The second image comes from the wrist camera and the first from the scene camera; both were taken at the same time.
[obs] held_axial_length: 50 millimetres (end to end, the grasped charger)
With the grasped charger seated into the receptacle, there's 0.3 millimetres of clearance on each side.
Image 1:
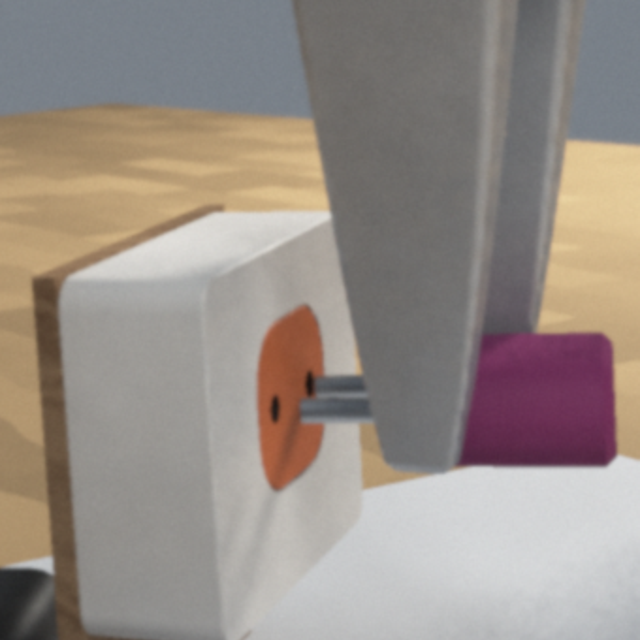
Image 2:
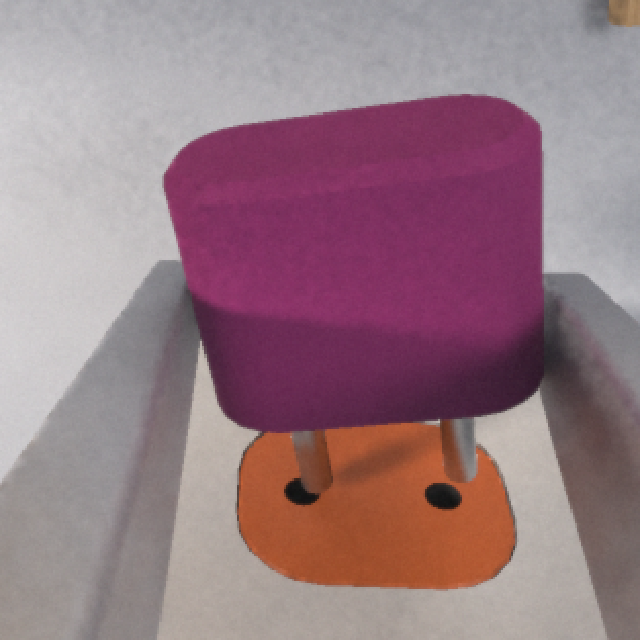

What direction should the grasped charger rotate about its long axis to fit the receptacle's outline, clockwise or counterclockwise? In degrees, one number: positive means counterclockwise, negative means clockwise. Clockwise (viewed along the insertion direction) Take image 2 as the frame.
1
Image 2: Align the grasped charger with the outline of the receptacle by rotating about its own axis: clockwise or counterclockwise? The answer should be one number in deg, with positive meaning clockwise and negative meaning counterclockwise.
-1
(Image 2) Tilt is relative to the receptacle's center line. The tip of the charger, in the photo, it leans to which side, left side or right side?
right
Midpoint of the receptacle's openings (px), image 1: [292, 396]
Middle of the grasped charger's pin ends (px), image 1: [306, 398]
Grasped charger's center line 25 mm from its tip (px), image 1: [456, 398]
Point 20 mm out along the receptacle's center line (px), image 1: [406, 400]
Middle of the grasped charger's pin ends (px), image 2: [388, 478]
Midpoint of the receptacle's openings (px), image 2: [372, 493]
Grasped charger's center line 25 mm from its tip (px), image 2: [368, 329]
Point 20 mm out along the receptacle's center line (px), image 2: [384, 379]
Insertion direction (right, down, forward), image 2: [0.01, 0.86, 0.51]
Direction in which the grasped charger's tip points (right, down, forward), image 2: [0.18, 0.85, 0.49]
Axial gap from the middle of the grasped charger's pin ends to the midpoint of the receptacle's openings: 3.1 mm
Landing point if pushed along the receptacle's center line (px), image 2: [386, 494]
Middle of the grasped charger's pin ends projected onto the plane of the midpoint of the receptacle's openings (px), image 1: [289, 398]
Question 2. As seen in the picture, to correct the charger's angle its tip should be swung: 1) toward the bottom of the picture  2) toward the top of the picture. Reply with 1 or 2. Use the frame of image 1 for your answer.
2
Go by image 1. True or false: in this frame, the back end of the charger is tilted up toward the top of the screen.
True
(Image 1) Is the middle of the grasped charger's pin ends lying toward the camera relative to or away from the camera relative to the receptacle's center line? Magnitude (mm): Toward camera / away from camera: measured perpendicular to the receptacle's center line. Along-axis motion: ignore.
1.8 mm toward
